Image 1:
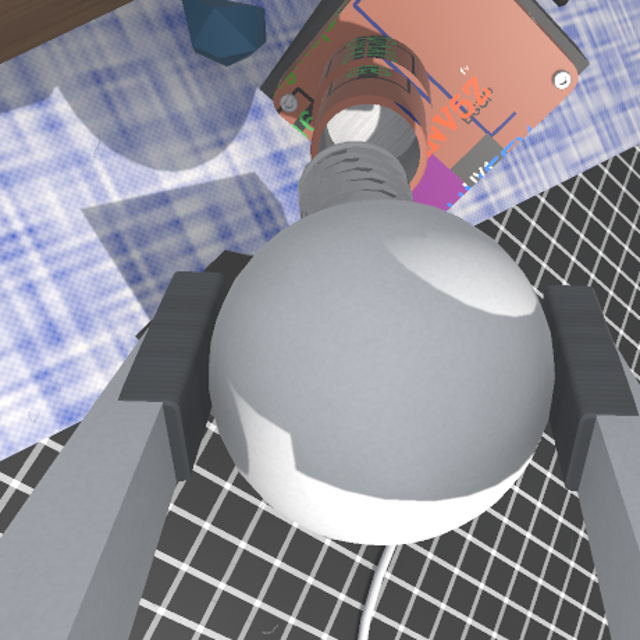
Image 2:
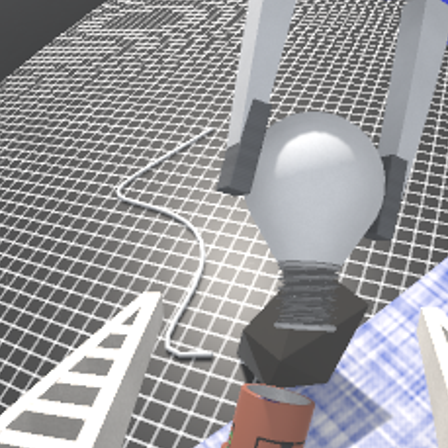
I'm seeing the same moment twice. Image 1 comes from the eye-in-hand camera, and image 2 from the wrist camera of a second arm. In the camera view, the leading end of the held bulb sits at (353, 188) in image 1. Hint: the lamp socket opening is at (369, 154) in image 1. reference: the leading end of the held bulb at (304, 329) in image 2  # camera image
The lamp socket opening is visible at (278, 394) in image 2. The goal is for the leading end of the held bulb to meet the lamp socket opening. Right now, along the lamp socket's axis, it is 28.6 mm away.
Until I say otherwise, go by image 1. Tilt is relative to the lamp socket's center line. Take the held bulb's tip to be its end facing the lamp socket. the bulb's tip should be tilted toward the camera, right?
no

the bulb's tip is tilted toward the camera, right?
yes
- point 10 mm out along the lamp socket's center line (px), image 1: (367, 169)

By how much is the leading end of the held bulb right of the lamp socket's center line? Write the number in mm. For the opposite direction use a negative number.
-3

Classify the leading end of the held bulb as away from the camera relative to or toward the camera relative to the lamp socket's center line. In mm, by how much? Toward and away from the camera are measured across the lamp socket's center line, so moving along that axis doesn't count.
toward, 3 mm

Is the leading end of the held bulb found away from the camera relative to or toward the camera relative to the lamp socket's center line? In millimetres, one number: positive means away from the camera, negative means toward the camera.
-3
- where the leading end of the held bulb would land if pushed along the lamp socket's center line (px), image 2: (287, 397)
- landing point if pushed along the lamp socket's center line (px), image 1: (359, 143)
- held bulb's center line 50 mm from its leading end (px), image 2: (312, 206)
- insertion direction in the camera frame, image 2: [-0.24, 0.97, -0.04]
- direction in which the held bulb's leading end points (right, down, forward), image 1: [-0.15, -0.66, 0.73]
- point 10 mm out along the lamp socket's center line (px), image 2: (284, 371)

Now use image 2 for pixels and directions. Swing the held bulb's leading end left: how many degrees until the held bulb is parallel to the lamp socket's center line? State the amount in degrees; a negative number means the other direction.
10

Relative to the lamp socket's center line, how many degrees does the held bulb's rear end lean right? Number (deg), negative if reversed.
-10
